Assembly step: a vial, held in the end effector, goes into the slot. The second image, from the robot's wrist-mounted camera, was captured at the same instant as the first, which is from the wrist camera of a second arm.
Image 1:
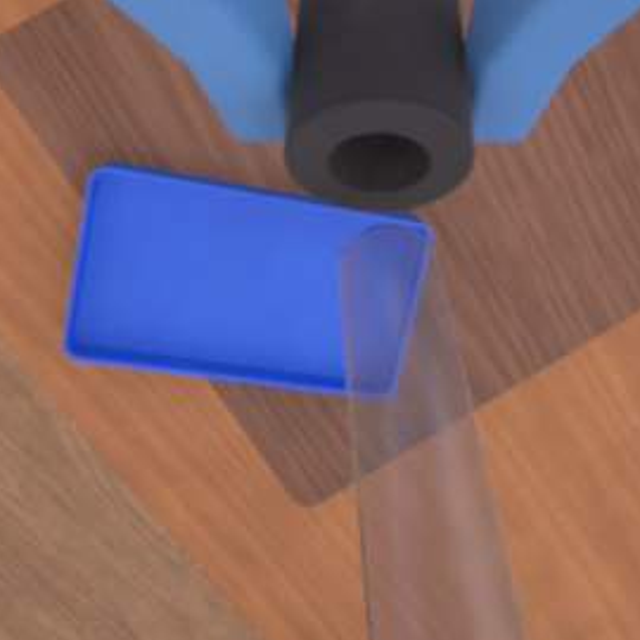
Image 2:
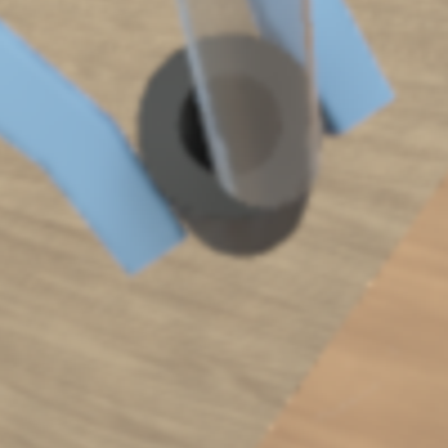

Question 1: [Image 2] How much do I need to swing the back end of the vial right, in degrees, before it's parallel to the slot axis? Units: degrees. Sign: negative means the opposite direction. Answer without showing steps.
+3

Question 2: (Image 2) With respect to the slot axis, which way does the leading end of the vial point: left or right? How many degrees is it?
Right, 3°

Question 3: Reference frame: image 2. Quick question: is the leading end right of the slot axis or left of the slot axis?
Right

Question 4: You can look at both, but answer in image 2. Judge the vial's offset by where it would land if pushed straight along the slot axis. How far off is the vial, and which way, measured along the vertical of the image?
5.9 mm toward the bottom

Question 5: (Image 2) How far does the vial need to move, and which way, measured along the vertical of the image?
5.9 mm toward the top

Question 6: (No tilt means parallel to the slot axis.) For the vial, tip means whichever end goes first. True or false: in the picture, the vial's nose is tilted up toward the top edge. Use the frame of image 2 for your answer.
False

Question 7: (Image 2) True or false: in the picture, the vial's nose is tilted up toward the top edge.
False

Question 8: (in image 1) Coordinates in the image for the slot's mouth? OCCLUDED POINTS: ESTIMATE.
(379, 164)

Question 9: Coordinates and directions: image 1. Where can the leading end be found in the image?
(386, 256)

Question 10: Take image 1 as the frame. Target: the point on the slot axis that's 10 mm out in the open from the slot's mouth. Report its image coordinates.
(379, 233)

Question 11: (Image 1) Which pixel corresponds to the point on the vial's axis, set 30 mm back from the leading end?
(422, 488)

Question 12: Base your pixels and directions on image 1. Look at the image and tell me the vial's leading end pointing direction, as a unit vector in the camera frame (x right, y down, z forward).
[-0.11, -0.64, 0.76]

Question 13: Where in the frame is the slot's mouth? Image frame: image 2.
(229, 124)

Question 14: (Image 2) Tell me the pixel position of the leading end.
(268, 161)

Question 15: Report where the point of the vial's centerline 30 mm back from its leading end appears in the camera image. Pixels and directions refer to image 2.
(250, 38)

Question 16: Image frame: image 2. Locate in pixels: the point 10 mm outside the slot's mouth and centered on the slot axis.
(227, 110)

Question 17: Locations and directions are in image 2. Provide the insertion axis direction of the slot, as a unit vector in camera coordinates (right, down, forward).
[0.04, 0.29, 0.96]

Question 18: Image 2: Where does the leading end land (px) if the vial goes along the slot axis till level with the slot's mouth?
(269, 170)

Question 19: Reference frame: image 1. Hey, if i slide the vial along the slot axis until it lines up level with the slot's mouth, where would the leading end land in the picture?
(385, 196)

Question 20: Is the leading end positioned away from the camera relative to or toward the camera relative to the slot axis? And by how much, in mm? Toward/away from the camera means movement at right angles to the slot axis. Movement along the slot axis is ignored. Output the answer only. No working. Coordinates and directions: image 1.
Away, 7.7 mm

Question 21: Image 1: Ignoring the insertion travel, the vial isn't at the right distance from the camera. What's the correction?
Bring it closer to the camera.

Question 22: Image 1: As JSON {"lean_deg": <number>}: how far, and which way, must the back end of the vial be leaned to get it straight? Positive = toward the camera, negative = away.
{"lean_deg": -16}

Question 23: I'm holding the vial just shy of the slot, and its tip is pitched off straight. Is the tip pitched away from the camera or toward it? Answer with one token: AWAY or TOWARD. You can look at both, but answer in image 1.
AWAY
